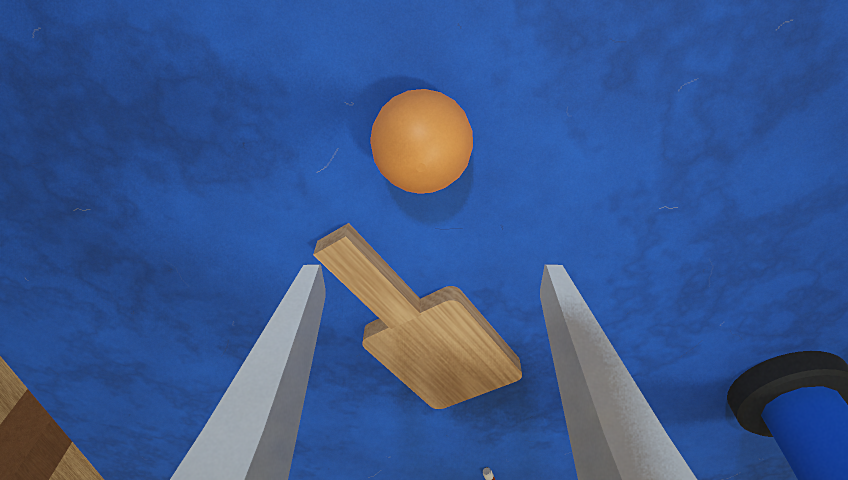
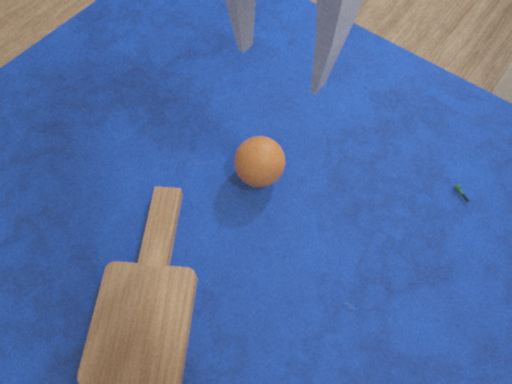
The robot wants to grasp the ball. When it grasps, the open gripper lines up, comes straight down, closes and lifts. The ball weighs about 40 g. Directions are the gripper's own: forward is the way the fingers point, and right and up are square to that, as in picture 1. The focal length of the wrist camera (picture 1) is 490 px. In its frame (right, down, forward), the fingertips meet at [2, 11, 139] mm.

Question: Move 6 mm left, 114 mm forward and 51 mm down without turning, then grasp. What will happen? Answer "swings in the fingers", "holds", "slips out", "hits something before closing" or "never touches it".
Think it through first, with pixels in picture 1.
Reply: Open fingertips: [363, 203] and [479, 203]
Their height above the table: 29 mm
Way in: clear.
Between the pads: nothing. They close 3 mm to the side of it.
Answer: never touches it
